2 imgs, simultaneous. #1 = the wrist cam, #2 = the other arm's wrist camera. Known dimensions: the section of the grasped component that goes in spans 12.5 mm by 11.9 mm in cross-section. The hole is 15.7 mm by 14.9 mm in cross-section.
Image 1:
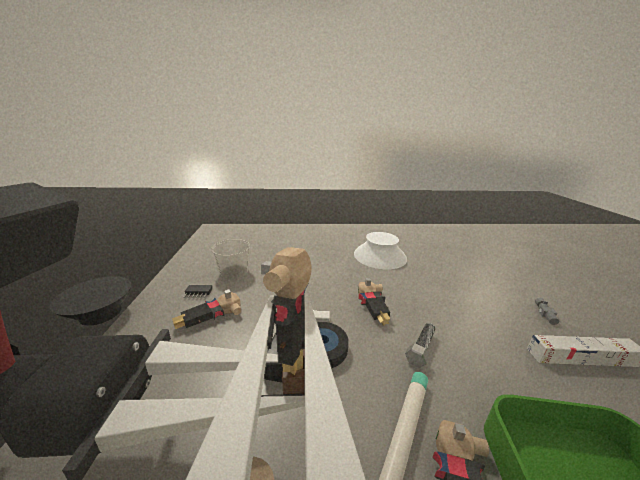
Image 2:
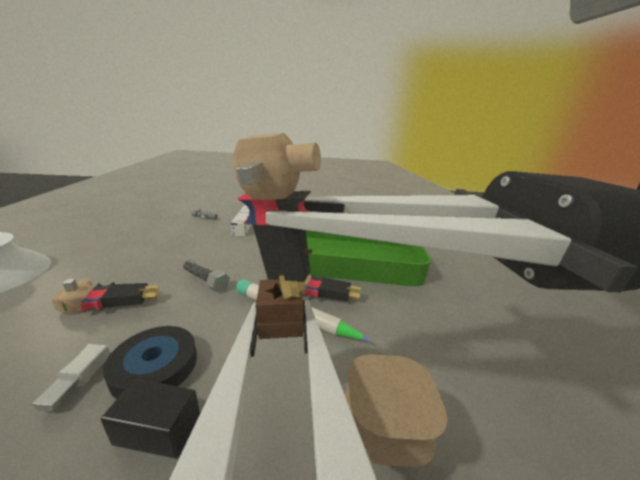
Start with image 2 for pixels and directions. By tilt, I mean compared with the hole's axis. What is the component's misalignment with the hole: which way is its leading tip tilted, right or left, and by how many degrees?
Right, 8 degrees
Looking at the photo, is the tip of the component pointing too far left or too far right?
It's pointing too far right.
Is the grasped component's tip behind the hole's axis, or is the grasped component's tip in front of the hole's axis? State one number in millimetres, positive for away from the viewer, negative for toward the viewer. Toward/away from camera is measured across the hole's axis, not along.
-5
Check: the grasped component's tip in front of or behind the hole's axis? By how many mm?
in front, 5 mm
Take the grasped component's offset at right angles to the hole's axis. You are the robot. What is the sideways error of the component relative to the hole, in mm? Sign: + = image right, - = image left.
+6 mm
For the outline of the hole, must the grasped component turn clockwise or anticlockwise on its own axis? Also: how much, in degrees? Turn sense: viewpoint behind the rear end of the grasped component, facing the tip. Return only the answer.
anticlockwise, 22°
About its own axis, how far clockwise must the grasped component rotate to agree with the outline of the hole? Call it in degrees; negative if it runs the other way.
-22
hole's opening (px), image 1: [300, 362]
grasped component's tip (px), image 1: [292, 368]
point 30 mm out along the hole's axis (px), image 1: [300, 324]
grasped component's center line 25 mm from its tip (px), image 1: [291, 332]
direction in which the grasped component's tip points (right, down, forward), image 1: [-0.01, 0.97, 0.25]
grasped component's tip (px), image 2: [292, 291]
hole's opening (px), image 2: [279, 290]
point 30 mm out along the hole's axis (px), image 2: [277, 238]
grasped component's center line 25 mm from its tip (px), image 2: [284, 248]
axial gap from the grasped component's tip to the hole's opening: 2 mm
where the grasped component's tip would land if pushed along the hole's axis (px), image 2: [292, 295]
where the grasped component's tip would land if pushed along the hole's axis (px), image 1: [292, 371]
